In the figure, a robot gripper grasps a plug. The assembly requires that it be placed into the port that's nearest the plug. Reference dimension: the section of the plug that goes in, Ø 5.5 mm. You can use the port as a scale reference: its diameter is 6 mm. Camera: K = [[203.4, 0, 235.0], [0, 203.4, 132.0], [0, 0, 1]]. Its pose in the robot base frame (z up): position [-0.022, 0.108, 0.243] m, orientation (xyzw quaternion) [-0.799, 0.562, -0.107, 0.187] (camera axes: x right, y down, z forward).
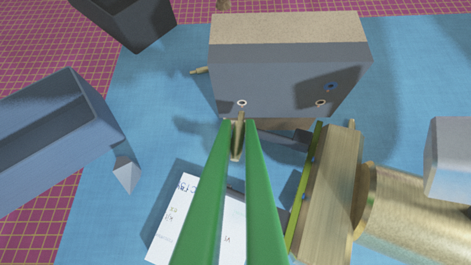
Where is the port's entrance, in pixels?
(241, 102)
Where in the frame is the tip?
(241, 111)
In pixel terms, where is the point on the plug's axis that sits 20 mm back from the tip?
(238, 133)
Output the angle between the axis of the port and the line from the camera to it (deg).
57
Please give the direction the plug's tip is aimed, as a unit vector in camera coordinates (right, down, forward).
[0.14, -0.90, 0.42]
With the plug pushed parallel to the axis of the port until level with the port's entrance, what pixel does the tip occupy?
(241, 97)
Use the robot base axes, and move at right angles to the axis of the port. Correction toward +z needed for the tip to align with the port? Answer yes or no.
No
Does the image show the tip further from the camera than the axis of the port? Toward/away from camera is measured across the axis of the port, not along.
No
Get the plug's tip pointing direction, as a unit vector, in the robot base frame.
[0.98, 0.21, -0.01]
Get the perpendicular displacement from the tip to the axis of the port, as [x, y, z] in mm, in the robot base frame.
[0.0, 0.1, -8.4]
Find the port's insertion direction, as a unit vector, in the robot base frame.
[0.95, 0.33, 0.00]
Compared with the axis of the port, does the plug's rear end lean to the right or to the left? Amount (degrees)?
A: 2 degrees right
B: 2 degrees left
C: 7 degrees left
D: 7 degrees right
C
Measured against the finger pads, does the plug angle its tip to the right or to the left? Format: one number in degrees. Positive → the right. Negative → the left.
7
